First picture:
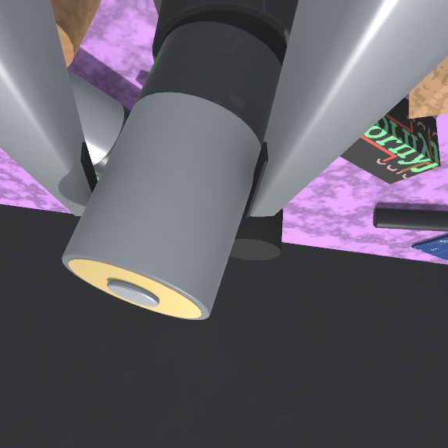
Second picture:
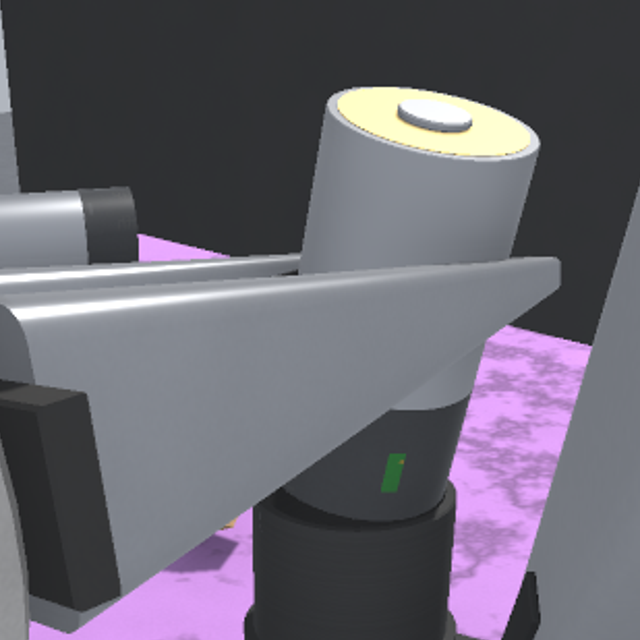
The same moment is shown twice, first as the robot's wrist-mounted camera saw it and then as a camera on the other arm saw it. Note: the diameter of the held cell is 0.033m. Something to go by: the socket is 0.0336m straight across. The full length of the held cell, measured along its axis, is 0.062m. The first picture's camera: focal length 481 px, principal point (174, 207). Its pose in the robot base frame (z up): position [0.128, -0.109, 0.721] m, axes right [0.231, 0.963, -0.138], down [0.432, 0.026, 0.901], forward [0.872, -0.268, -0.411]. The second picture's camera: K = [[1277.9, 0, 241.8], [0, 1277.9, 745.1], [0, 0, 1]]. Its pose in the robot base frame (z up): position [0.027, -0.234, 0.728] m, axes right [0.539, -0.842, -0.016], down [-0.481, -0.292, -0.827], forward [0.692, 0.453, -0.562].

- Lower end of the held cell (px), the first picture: (221, 71)
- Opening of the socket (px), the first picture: (223, 61)
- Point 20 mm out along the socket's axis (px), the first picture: (215, 125)
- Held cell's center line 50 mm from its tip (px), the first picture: (152, 243)
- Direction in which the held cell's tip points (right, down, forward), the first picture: [0.34, -0.86, 0.38]
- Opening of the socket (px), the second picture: (354, 489)
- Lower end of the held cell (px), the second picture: (355, 472)
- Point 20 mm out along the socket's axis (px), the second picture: (358, 382)
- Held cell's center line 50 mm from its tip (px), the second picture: (417, 194)
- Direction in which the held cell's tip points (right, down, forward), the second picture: [-0.13, 0.73, 0.67]
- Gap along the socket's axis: 3.3 mm
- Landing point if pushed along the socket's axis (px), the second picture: (355, 489)
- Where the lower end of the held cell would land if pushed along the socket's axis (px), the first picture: (222, 61)

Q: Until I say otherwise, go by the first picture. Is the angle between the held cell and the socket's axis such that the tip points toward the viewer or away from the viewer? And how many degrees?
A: Toward, 1°

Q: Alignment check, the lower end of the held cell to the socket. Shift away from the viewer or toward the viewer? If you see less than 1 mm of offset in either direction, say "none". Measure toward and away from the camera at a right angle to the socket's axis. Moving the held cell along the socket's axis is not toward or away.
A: none

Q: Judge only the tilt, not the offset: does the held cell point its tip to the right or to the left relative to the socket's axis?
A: Right

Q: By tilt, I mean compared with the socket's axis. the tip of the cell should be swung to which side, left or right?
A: left
